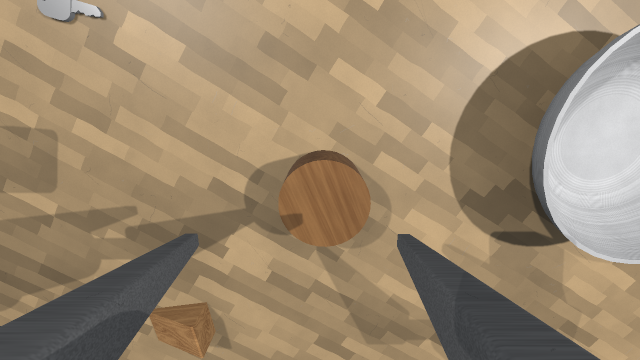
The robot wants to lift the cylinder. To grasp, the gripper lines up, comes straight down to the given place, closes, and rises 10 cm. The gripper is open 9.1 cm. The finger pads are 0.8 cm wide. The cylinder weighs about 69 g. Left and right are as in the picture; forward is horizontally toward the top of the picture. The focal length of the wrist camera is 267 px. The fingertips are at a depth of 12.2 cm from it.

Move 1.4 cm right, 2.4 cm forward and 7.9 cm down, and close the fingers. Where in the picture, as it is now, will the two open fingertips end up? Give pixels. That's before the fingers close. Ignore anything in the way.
(262, 155) and (388, 155)

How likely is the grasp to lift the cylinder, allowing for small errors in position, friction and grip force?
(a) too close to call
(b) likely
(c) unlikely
c

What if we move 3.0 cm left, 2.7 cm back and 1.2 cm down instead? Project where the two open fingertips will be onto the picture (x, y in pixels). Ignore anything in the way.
(157, 273) and (329, 273)

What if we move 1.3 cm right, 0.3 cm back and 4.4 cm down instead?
(251, 208) and (398, 209)

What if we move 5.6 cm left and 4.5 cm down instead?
(140, 203) and (286, 204)

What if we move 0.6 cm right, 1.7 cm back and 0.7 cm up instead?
(208, 280) and (411, 280)

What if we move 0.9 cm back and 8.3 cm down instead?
(247, 196) and (366, 196)

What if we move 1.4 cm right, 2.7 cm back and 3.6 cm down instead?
(252, 250) and (400, 250)

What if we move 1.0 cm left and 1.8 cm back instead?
(182, 274) and (373, 274)
